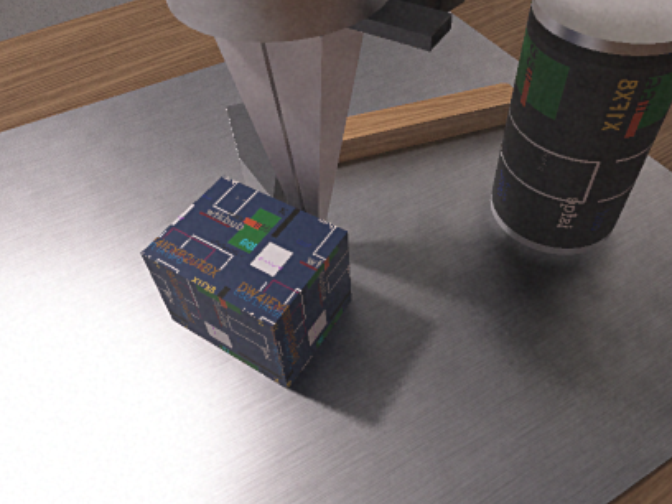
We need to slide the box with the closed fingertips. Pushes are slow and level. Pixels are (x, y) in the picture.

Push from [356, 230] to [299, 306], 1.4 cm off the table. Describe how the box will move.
It slides, and turns clockwise by about 20° (seen from above).

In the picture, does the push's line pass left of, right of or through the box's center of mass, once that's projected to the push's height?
Right of it
